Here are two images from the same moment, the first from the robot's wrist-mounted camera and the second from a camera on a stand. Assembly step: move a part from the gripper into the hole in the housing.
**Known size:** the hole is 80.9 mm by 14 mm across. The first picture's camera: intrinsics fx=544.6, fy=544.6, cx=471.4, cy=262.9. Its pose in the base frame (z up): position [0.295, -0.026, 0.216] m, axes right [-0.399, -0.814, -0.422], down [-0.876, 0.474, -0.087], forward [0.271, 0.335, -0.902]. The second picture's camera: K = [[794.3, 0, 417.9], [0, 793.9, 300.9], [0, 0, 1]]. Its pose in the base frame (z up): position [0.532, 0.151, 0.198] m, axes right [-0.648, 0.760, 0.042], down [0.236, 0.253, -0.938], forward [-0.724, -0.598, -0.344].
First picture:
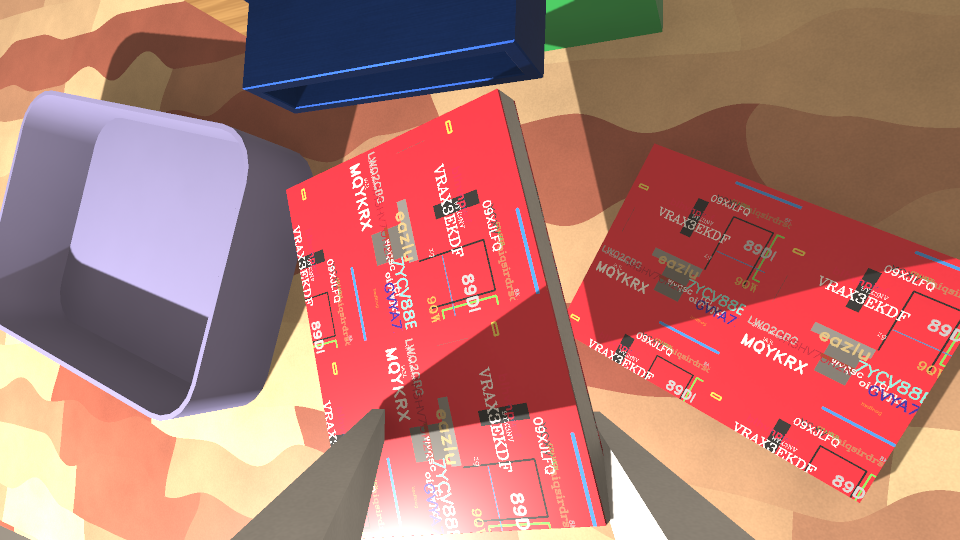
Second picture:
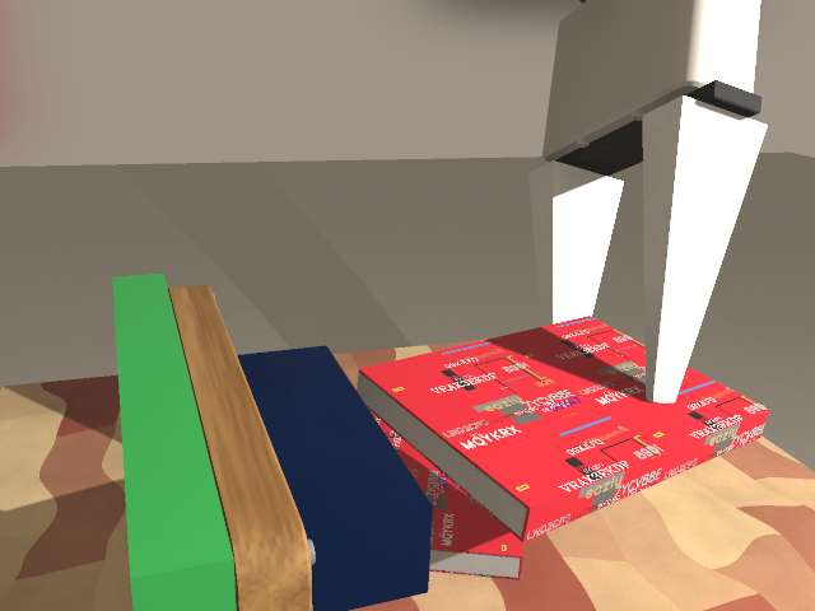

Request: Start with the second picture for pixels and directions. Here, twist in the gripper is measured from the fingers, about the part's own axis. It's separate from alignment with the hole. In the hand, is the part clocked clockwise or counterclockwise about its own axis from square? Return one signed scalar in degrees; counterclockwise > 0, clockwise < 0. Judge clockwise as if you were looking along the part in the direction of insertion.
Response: 30
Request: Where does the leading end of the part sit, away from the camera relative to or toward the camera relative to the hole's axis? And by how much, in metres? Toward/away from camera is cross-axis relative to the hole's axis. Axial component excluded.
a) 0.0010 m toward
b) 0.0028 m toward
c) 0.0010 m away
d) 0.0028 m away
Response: d
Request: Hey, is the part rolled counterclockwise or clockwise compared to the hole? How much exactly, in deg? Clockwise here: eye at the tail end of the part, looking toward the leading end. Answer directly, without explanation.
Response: 4° counterclockwise
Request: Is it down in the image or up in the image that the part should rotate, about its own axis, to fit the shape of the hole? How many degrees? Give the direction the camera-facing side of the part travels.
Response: 4° up
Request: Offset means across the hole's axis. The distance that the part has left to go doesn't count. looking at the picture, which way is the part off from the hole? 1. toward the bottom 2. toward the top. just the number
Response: 1
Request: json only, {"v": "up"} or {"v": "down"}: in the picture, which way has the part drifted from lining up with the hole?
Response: {"v": "down"}
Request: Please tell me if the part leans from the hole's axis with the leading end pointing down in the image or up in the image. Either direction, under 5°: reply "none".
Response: Down
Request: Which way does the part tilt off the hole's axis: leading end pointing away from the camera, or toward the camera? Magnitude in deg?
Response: 14° toward
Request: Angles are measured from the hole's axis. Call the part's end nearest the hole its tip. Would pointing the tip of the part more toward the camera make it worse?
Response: Yes
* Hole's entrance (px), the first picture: [384, 84]
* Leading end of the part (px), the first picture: [391, 148]
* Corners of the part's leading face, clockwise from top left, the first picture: [286, 189], [497, 88], [514, 100], [310, 194]
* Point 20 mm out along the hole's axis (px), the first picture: [380, 151]
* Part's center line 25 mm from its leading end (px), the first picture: [407, 229]
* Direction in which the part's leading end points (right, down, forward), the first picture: [-0.22, -0.96, 0.16]
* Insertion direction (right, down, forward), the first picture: [0.04, -1.00, 0.08]
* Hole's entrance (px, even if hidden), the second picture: [369, 448]
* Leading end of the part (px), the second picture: [431, 446]
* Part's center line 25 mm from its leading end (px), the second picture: [497, 424]
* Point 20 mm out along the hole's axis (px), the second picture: [438, 437]
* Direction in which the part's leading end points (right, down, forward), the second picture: [-0.80, 0.15, -0.58]
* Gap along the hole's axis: 0.0185 m
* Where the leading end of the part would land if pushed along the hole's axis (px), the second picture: [368, 456]
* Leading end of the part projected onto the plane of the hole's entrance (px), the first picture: [394, 87]
